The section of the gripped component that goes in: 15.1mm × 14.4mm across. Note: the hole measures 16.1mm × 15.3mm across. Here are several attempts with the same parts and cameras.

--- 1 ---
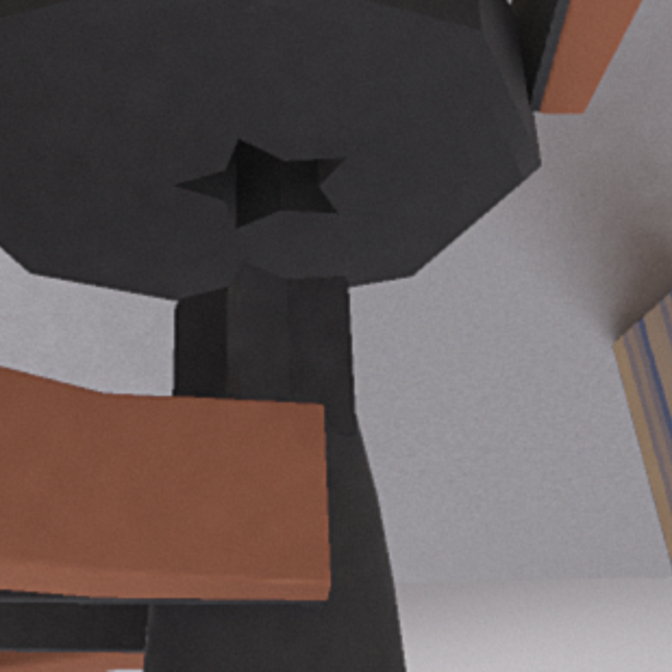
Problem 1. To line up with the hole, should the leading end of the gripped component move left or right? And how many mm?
0.0 mm
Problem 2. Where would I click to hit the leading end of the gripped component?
(268, 299)
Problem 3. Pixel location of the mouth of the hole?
(266, 186)
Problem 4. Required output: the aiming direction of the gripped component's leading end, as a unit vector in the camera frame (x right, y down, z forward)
[0.01, -0.80, 0.60]
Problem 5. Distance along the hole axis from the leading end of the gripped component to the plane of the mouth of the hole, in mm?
11.0 mm

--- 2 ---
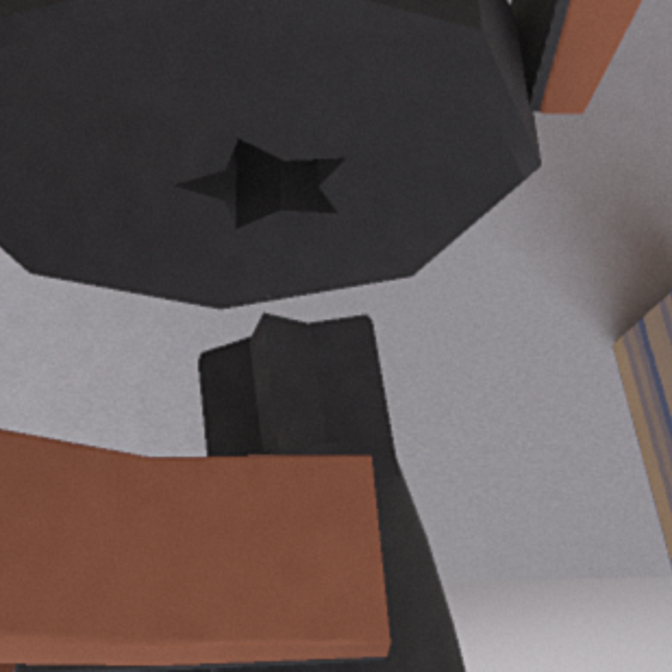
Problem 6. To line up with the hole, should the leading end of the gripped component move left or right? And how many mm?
1.9 mm left
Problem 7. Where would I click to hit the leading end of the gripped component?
(291, 342)
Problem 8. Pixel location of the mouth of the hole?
(266, 186)
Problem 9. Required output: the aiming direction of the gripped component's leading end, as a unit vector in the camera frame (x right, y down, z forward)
[-0.10, -0.82, 0.56]
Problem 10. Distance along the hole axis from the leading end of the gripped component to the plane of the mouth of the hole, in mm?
14.9 mm

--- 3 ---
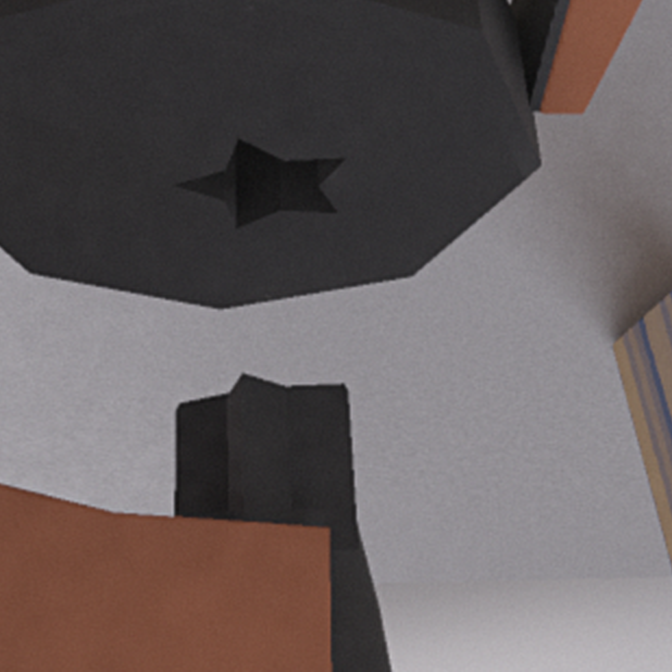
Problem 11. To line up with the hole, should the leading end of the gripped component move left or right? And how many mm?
0.1 mm right
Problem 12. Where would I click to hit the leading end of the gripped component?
(268, 401)
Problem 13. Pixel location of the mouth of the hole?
(266, 186)
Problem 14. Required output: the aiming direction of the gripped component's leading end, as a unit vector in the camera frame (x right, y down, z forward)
[-0.01, -0.83, 0.56]
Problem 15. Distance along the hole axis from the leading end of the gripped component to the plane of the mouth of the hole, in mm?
17.8 mm

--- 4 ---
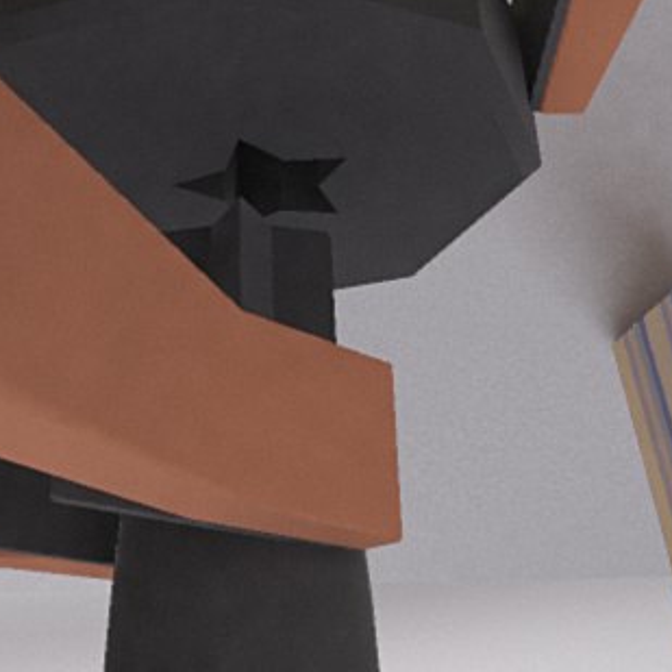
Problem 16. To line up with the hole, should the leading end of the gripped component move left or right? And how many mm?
2.2 mm right
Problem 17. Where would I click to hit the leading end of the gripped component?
(241, 247)
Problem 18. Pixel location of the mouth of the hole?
(266, 186)
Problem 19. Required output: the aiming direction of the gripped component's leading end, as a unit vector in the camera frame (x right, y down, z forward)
[0.01, -0.74, 0.68]
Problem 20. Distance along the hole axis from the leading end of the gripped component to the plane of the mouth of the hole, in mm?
6.7 mm

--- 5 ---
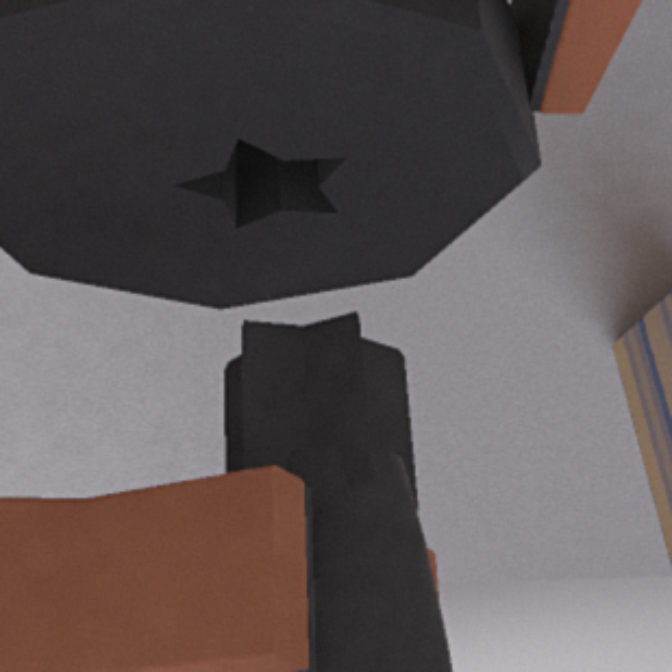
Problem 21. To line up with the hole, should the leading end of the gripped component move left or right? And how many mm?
3.3 mm left
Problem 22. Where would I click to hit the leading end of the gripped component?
(309, 344)
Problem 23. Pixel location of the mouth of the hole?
(266, 186)
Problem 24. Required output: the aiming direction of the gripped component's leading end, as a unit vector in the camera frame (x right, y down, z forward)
[-0.01, -0.82, 0.57]
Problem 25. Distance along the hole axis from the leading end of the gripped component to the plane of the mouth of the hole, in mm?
15.8 mm

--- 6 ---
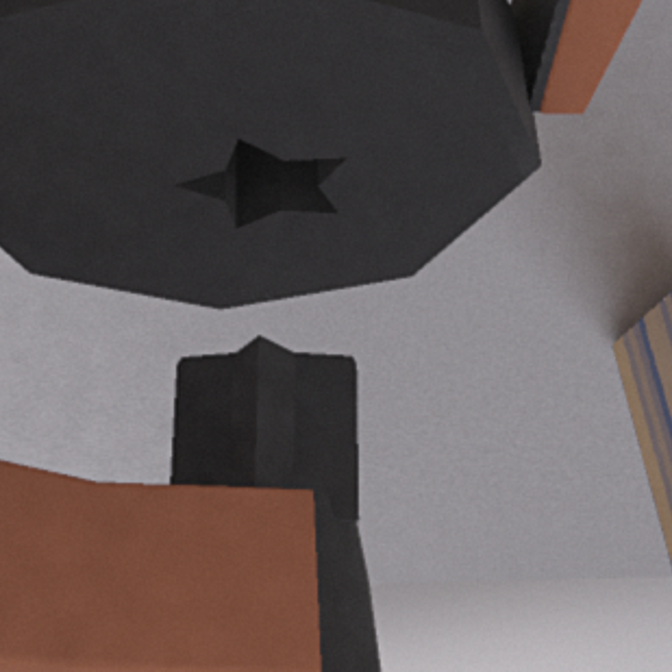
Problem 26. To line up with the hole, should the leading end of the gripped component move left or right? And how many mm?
0.0 mm
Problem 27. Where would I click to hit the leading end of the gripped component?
(269, 365)
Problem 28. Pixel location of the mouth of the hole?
(266, 186)
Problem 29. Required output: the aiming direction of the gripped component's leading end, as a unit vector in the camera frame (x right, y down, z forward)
[0.04, -0.85, 0.53]
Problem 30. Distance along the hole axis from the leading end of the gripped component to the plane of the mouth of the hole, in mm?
15.4 mm

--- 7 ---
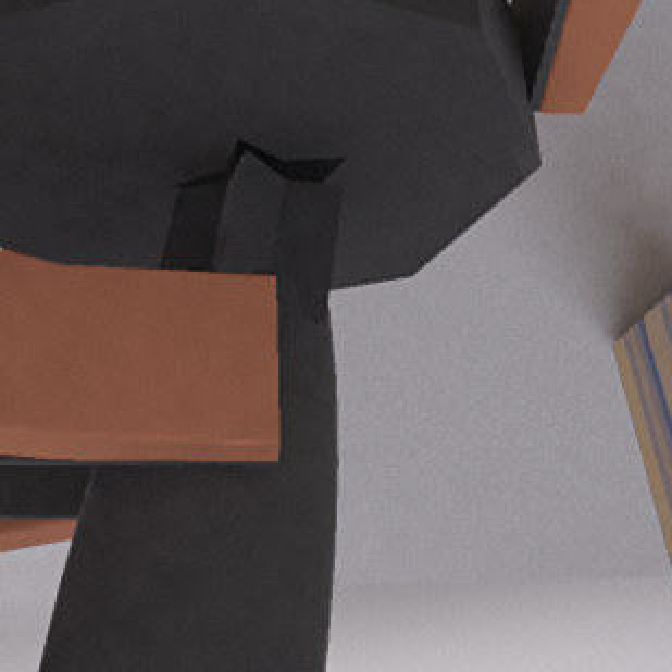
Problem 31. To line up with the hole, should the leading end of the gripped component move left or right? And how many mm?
0.1 mm right
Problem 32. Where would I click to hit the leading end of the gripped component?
(266, 203)
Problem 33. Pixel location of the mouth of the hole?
(266, 186)
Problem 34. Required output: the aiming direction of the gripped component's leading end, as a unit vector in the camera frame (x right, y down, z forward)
[0.17, -0.72, 0.67]
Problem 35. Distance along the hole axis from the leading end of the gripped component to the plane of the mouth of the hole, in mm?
1.6 mm
